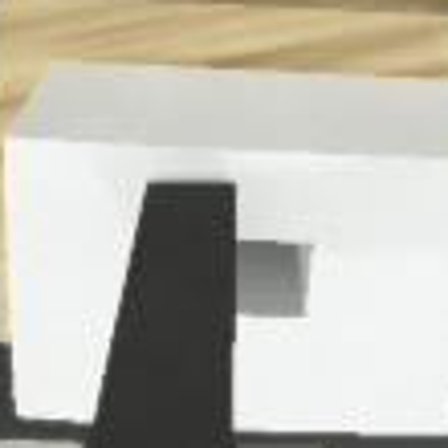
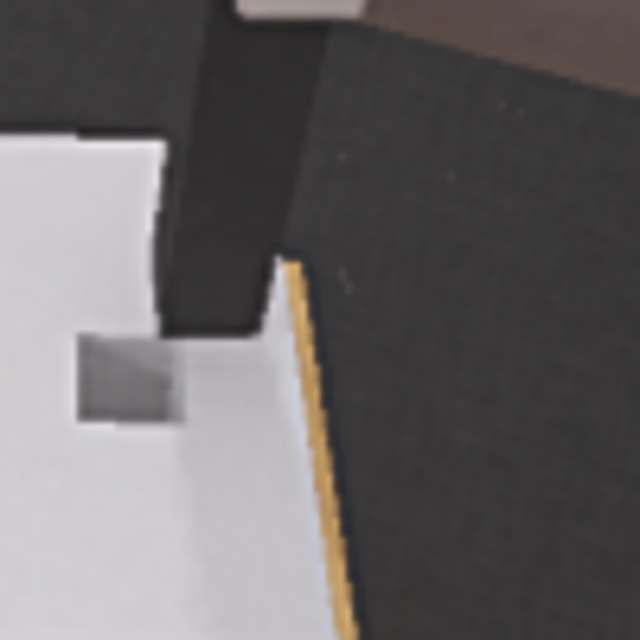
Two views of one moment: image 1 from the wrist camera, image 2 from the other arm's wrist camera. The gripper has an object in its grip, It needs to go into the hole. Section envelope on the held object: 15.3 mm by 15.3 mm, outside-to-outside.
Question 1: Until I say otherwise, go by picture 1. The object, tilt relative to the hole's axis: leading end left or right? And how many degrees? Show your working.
Leading end at [191, 222]
50 mm back along its center line: [174, 382]
If it were straight, that would be at [177, 384]
The difference has a component of 2.6 px left
At about 7.81 px/mm, that's 2.6 / 7.81 = 0.3 mm
Its back end leans asin(0.3 / 50) = 0° that way
So: 0 deg
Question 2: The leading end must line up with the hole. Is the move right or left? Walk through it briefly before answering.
Leading end at [191, 222], hole at [266, 279]
Gap along the axis ≈ 2.0 mm
Pushed straight in, it lands at [192, 217]
Its miss has a component of 74.9 px left
Scale that way ≈ 5.68 px/mm
Offset = 74.9 / 5.68 = 13.2 mm
So: Right
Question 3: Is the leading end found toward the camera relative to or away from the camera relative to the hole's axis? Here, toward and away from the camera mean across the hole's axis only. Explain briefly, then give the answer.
Picture 1: leading end at [191, 222], hole at [266, 279]
Picture 2: leading end at [204, 296], hole at [130, 378]
Let g be the gap along the axis, d the offset away from picture 1's camera, and s the offset to the right in picture 1
s ≈ -13.2 mm
In picture 1 it looks -10.7 mm out along the axis: 0.47 g + 0.88 d + 0.07 s = -10.7
In picture 2 it looks 13.7 mm out along the axis: 0.57 g - 0.16 d - 0.8 s = 13.7
Solving: g = 2.1 mm, d = -12.2 mm
So: Toward
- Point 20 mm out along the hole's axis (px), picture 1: [270, 337]
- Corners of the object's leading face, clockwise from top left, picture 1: [147, 180], [236, 182], [235, 262], [148, 260]
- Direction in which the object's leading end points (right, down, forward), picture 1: [0.00, -0.28, 0.96]
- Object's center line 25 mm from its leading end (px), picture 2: [223, 186]
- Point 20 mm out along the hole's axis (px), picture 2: [141, 294]
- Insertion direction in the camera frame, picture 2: [-0.01, 0.70, 0.72]
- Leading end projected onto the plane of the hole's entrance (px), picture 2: [202, 304]
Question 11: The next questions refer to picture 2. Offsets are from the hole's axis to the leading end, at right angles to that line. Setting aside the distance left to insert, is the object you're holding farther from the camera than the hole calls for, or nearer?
Farther
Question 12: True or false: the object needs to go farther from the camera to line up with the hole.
False
